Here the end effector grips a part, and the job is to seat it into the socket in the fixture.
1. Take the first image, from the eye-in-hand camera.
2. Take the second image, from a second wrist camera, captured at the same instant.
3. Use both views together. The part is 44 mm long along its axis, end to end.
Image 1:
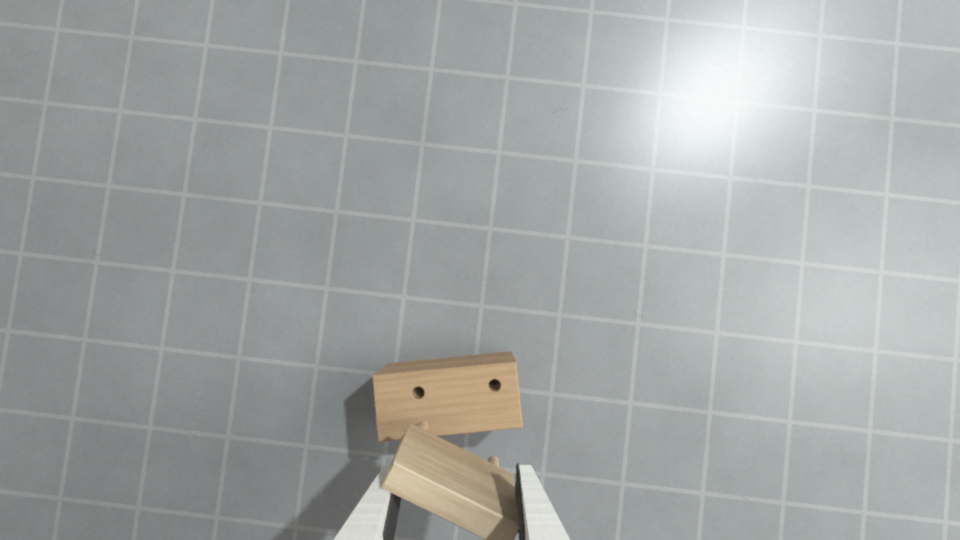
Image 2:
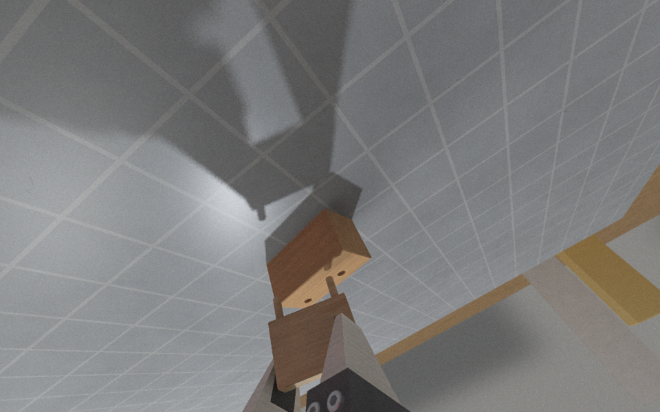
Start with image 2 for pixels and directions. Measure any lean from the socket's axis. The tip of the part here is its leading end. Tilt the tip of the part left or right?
Left
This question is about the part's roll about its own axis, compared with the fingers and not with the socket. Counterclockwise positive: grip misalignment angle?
-27°
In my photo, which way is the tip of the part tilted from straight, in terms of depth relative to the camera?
Away from the camera
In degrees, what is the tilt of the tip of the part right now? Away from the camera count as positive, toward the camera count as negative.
+3°
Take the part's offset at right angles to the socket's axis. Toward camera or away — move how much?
16.3 mm away from the camera.
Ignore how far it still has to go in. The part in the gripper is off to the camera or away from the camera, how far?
To the camera, 16.3 mm.
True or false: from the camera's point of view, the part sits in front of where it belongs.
True
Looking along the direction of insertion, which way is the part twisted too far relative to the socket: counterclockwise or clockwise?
clockwise
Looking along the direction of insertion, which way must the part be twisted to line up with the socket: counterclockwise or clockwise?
counterclockwise
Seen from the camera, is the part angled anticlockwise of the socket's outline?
No
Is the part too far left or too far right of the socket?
left
